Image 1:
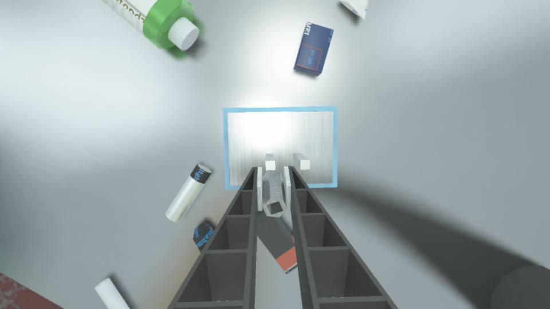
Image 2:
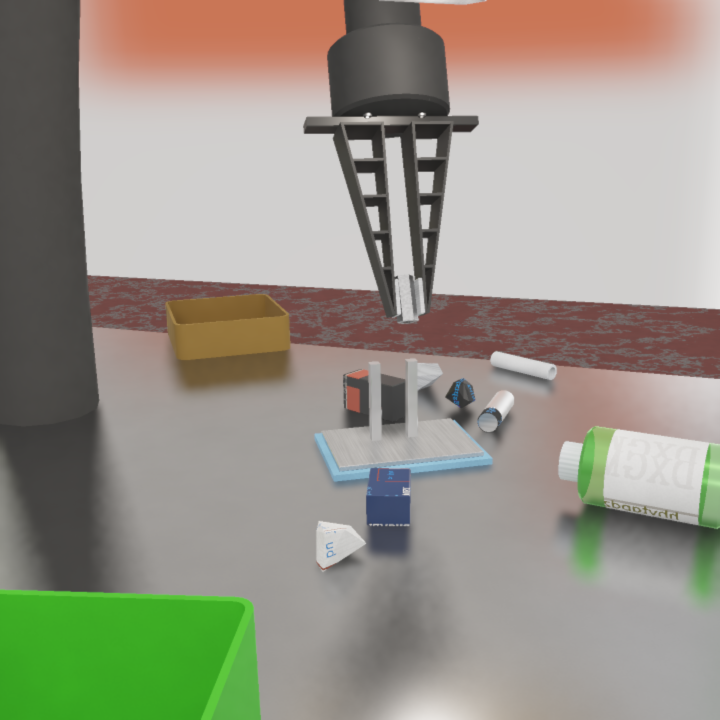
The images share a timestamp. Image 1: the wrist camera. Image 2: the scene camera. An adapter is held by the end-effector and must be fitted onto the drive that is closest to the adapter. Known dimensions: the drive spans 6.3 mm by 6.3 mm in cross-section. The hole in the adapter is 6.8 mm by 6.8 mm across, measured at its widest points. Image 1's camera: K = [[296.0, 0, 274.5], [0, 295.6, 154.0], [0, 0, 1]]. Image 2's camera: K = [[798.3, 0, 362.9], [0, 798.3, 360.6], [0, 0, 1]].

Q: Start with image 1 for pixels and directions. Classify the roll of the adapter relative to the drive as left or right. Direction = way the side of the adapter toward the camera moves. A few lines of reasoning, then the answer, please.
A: Across its leading end, its midline runs from [263, 181] to [281, 175]
Matched to the drive, that would run from [263, 178] to [282, 178]
So it's rolled about 20° left
Final answer: Left

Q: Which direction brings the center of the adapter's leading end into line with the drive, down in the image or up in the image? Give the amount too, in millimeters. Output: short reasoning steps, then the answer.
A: Leading end at [272, 178], drive at [270, 165]
Gap along the axis ≈ 23.0 mm
Pushed straight on, it lands at [271, 172]
Its miss has a component of 6.4 px down in the image
Scale that way ≈ 1.47 px/mm
Offset = 6.4 / 1.47 = 4.4 mm
Final answer: 4.4 mm up

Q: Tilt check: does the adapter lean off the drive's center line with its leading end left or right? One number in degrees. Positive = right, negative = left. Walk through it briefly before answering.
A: Leading end at [272, 178]
20 mm back along its center line: [274, 198]
If it were straight, that would be at [273, 185]
The difference has a component of 0.6 px right
At about 1.88 px/mm, that's 0.6 / 1.88 = 0.3 mm
Its rear end leans asin(0.3 / 20) = 1° that way, so its leading end points left
Final answer: -1

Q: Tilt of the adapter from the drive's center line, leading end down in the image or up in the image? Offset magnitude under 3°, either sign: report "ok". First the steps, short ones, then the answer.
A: Leading end at [272, 178]
20 mm back along its center line: [274, 198]
If it were straight, that would be at [273, 185]
The difference has a component of 13.7 px down in the image
At about 1.85 px/mm, that's 13.7 / 1.85 = 7.4 mm
Its rear end leans asin(7.4 / 20) = 22° that way, so its leading end points up in the image
Final answer: Up
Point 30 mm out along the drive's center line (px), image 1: [271, 173]
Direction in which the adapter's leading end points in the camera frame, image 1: [-0.05, -0.47, 0.88]
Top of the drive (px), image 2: [411, 360]
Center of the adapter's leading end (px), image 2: [407, 322]
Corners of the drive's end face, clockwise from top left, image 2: [405, 359], [414, 358], [417, 360], [407, 361]
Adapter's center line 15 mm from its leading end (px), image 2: [405, 298]
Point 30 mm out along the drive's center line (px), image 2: [411, 312]
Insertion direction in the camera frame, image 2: [0.02, 0.96, 0.27]
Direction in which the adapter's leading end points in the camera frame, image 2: [0.11, 0.99, -0.10]
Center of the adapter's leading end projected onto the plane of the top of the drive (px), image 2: [408, 358]

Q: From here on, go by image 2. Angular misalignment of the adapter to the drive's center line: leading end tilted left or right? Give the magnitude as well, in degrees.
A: 6° right

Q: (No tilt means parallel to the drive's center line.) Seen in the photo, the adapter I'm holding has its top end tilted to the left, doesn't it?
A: Yes
